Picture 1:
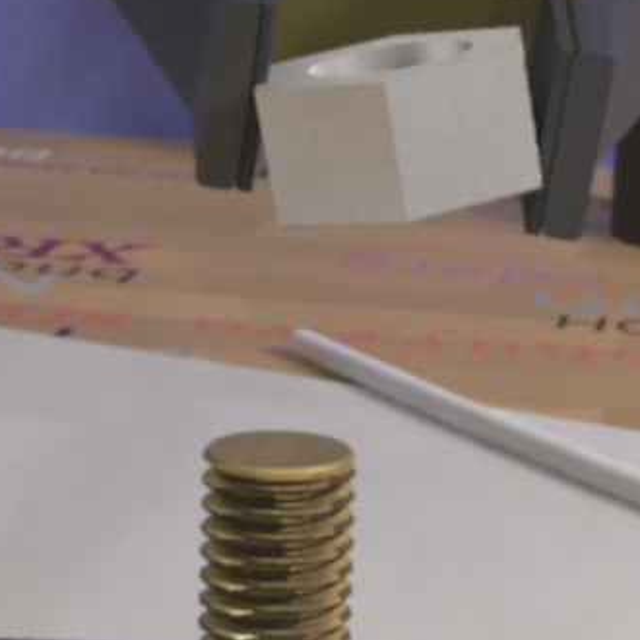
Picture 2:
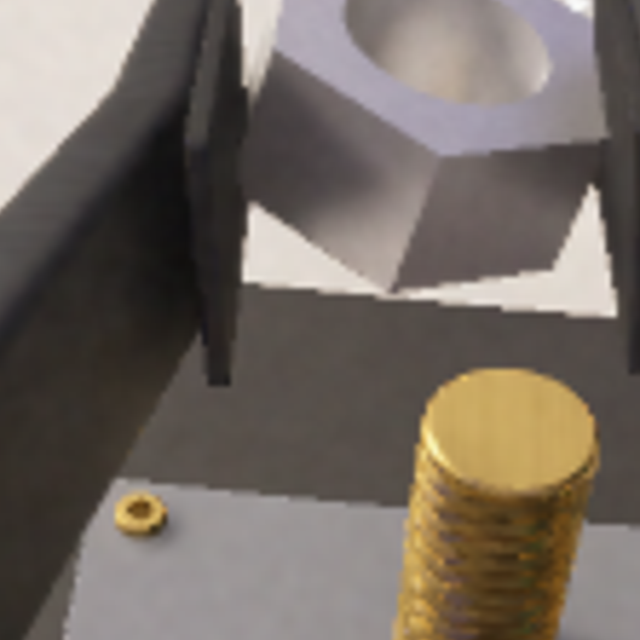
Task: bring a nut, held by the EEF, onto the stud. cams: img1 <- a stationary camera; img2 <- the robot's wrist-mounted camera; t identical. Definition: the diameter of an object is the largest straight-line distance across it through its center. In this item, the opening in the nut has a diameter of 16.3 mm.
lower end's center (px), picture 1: [412, 193]
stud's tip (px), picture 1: [279, 449]
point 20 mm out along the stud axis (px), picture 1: [284, 255]
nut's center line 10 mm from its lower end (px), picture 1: [396, 94]
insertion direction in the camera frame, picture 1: [-0.05, 0.97, 0.24]
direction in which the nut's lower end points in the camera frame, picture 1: [0.15, 0.95, 0.27]
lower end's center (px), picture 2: [395, 173]
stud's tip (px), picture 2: [512, 427]
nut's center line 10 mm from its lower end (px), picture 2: [433, 74]
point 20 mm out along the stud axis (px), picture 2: [541, 258]
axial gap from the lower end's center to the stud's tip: 27 mm
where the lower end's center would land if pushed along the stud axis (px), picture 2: [369, 410]
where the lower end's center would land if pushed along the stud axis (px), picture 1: [402, 455]
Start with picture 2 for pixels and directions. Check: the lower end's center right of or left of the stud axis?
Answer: left
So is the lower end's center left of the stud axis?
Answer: yes
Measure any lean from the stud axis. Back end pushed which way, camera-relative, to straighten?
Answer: Toward the camera.
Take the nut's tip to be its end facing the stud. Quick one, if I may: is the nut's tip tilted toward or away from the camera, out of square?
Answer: Toward
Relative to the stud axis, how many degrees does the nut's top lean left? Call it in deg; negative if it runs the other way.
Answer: -11
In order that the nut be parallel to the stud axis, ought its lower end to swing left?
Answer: no
